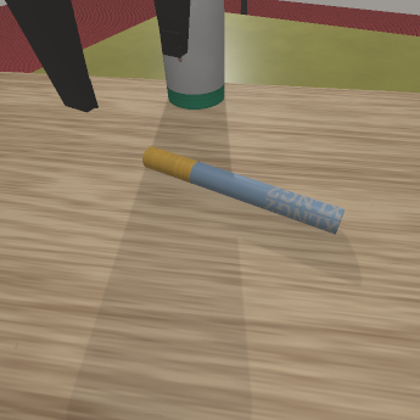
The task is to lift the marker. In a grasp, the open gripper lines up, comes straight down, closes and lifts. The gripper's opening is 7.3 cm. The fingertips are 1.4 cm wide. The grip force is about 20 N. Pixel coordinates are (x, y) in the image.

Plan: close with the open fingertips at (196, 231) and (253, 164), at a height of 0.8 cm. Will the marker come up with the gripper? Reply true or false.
true
